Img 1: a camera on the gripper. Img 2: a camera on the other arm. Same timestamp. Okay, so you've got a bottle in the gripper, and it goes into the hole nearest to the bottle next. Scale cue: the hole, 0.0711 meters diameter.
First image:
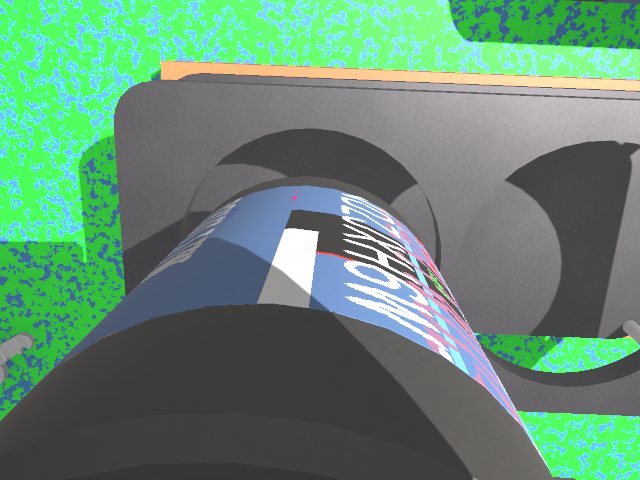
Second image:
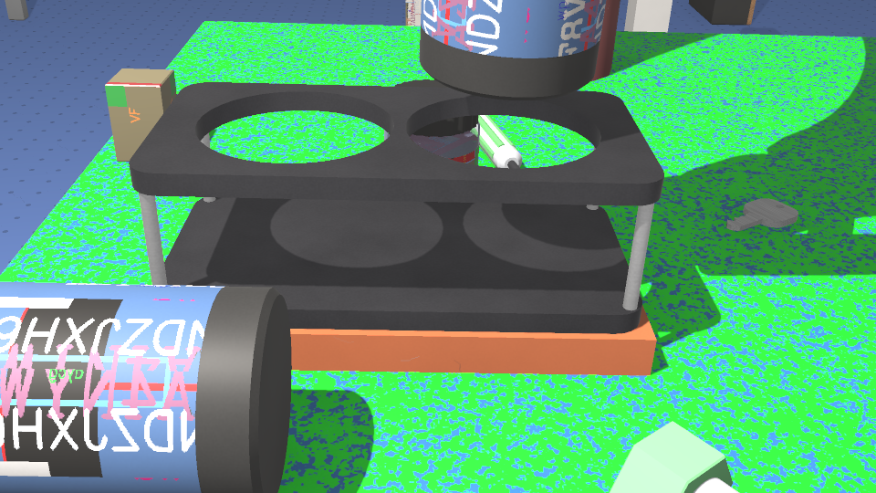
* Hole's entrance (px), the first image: (309,260)
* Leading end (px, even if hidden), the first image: (306,305)
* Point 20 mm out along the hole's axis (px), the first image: (307,289)
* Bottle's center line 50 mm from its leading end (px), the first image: (289,420)
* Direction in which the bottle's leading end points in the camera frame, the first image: [0.03, -0.26, 0.97]
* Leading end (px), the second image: (506,68)
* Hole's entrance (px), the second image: (503,128)
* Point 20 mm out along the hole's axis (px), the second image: (506,75)
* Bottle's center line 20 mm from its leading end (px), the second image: (511,13)
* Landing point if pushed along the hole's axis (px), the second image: (502,125)
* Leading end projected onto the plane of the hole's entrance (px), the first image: (308,273)
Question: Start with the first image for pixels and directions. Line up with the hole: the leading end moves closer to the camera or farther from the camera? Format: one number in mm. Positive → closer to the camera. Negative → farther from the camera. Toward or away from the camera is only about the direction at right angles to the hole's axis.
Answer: 4
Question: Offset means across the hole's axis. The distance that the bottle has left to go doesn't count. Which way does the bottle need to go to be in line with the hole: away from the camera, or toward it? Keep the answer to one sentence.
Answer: It needs to go toward the camera.
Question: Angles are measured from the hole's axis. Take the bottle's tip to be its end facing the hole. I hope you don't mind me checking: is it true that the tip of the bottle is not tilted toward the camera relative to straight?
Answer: Yes
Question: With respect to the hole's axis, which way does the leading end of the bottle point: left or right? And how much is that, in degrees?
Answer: Right, 1.2 degrees
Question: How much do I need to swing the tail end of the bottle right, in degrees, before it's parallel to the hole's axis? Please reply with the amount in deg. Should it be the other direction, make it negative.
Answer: 1.2
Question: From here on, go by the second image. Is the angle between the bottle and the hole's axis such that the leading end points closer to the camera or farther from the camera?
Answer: Farther
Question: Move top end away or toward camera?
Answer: away
